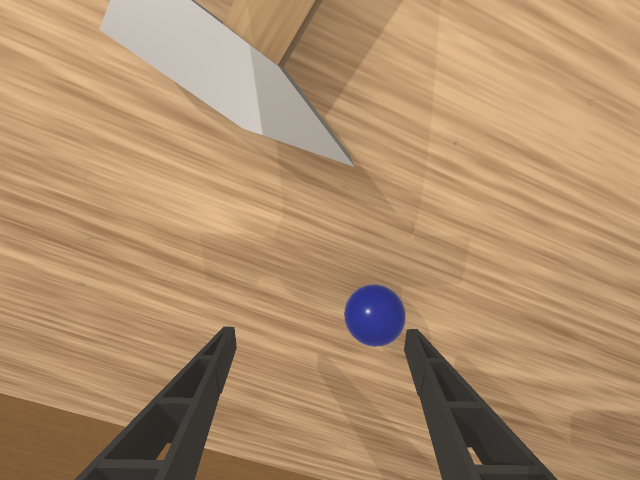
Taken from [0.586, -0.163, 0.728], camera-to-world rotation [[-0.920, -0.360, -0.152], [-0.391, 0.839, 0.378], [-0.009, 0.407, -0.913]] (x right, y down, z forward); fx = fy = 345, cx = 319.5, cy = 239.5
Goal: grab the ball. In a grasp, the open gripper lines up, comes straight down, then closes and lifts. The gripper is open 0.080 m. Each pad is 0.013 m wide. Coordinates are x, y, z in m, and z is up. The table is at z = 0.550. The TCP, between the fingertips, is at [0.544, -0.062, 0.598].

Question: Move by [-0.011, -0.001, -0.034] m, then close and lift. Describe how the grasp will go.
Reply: It's held firmly, and lifts cleanly.
